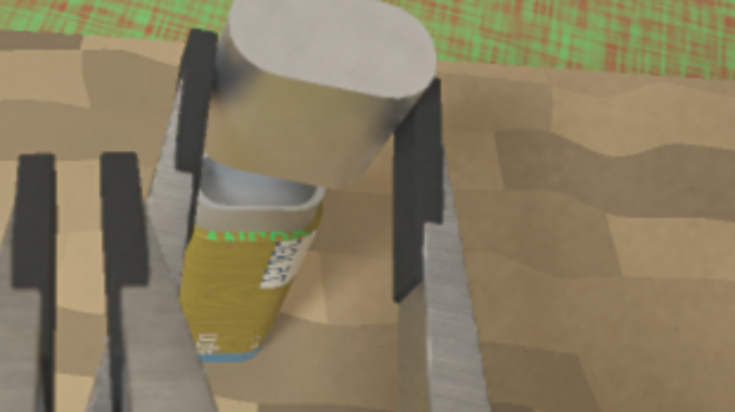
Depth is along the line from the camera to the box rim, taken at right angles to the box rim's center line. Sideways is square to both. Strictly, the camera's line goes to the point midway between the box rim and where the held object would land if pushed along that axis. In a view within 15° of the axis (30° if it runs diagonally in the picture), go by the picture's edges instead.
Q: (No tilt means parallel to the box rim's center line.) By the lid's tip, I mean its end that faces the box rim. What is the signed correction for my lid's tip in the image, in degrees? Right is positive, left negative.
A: 6°
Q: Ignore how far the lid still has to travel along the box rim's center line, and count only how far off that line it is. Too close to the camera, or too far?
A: Too close.
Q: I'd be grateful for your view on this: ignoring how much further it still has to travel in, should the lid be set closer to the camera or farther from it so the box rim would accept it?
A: farther
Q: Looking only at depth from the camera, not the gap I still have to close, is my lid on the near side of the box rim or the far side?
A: It's on the near side.
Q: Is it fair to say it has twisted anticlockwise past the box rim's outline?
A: No
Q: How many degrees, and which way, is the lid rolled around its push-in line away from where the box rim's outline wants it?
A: 9° clockwise.
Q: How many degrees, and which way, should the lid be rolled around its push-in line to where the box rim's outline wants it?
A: 9° counterclockwise.
